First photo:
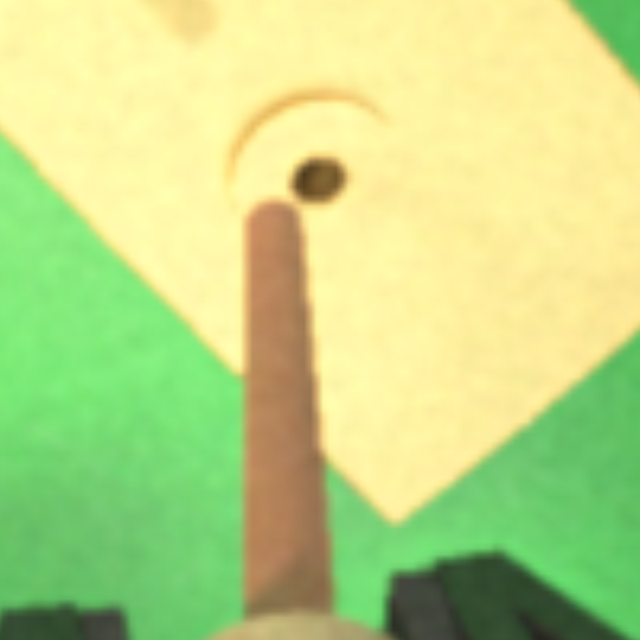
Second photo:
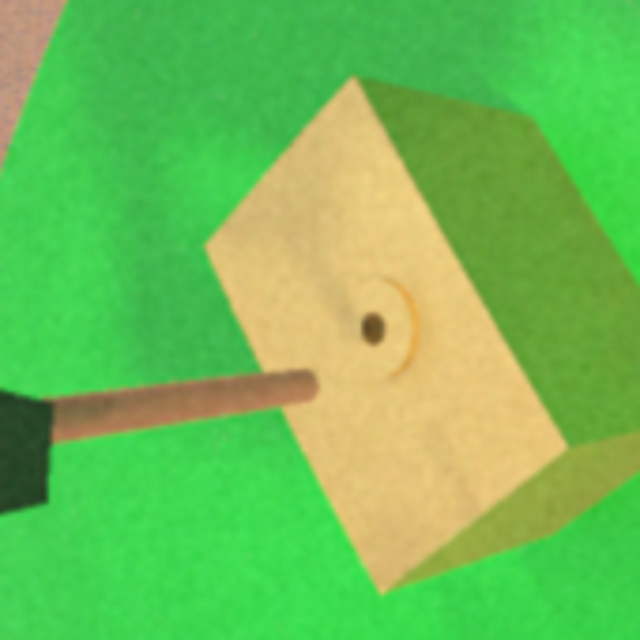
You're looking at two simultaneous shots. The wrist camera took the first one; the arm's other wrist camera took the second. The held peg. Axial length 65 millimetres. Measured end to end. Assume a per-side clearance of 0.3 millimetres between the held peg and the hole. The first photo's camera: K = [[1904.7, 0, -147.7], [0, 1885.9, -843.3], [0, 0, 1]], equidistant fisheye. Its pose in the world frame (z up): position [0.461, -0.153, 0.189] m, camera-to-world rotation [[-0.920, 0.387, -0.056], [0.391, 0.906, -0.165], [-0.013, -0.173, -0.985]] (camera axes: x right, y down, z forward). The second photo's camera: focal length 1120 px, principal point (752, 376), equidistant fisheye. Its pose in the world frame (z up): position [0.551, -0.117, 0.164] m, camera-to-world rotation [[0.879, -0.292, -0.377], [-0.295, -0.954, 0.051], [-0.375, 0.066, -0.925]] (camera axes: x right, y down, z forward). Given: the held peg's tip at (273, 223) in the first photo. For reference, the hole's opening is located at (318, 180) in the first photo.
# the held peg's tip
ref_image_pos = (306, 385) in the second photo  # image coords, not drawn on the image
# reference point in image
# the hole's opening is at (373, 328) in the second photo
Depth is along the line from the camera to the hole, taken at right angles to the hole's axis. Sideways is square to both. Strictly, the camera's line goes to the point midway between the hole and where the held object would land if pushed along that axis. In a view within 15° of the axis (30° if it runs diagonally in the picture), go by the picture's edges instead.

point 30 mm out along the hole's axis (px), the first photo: (420, 335)
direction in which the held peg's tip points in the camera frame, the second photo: [0.21, -0.07, 0.98]
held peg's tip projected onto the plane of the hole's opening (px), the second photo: (416, 373)
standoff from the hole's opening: 21.0 mm

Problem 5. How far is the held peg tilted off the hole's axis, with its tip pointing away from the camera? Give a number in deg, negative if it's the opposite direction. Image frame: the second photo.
10

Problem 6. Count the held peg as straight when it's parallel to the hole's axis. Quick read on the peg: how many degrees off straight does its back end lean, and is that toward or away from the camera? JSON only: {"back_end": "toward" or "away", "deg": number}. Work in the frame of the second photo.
{"back_end": "toward", "deg": 10}
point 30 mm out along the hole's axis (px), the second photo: (207, 337)

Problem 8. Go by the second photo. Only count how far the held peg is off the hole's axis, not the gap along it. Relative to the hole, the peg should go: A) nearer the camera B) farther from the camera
B

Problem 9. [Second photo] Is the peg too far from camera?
No
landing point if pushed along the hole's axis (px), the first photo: (219, 125)

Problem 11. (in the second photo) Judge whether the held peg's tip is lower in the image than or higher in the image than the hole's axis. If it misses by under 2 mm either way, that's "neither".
lower

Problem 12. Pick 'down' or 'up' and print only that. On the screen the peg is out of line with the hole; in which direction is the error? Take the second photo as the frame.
down
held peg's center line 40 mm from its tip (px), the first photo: (287, 531)
